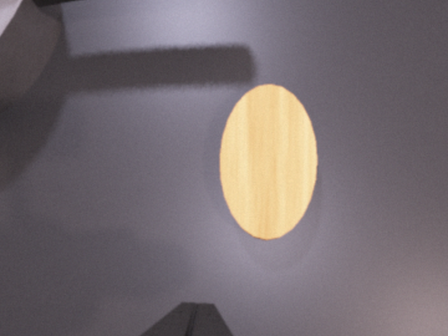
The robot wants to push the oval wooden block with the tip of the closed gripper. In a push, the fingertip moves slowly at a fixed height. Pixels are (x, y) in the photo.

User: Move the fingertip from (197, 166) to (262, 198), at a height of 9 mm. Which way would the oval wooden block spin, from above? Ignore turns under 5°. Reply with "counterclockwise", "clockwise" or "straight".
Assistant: counterclockwise
